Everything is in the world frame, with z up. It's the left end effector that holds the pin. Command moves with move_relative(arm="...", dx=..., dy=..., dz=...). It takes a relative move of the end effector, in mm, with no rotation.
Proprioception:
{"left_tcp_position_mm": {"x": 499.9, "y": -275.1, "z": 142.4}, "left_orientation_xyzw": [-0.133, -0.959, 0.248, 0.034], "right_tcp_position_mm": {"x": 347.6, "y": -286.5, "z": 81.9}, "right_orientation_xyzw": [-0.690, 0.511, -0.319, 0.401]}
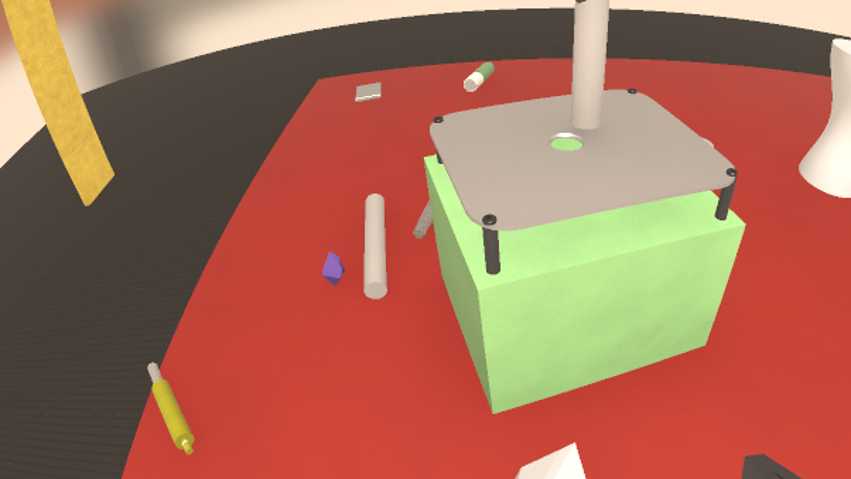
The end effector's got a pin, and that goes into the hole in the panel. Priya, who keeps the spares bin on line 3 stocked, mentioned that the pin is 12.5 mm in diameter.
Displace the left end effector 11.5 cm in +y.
move_relative(arm="left", dx=0.0, dy=115.0, dz=0.0)
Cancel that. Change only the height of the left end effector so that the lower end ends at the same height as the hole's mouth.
move_relative(arm="left", dx=0.0, dy=0.0, dz=-3.5)
